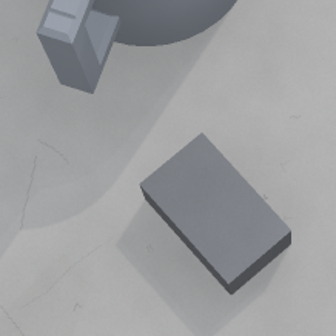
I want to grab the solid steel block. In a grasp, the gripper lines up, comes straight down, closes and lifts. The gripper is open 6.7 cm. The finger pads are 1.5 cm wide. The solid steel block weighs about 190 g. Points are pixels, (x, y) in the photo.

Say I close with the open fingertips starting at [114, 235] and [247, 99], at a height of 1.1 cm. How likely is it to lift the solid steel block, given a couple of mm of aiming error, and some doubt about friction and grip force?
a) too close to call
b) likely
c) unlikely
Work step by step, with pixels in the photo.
Way in: clear.
The fingers overlap it by 0.8 cm from their tips.
Width at the pads: 2.8 cm
Once gripped, the pads press on it head-on.
Weight: about 190 g
Center of mass: [216, 214], 2.0 cm horizontally from the middle of where it's gripped
The pads can hold that.
Answer: b
